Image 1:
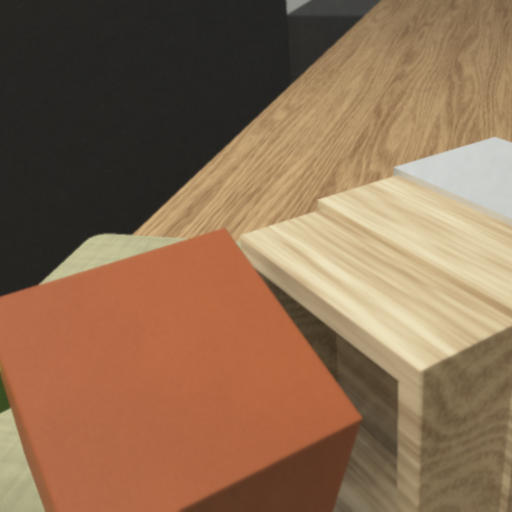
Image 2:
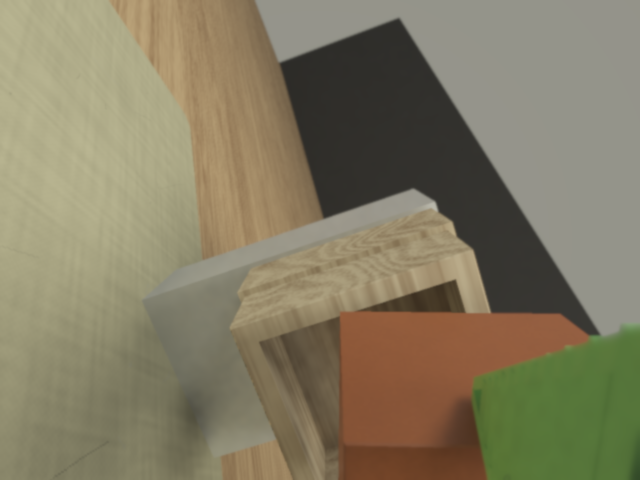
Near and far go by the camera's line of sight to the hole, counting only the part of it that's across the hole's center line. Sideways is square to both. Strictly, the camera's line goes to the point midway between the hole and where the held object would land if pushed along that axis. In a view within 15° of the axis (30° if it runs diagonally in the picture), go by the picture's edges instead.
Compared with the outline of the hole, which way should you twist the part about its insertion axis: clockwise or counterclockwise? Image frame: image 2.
Twist it counterclockwise.
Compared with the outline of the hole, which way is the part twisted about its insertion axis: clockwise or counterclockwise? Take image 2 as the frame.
It's twisted clockwise.
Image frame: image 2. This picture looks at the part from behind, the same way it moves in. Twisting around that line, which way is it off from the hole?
Clockwise.
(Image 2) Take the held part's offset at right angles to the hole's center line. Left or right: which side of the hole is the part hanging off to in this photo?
right
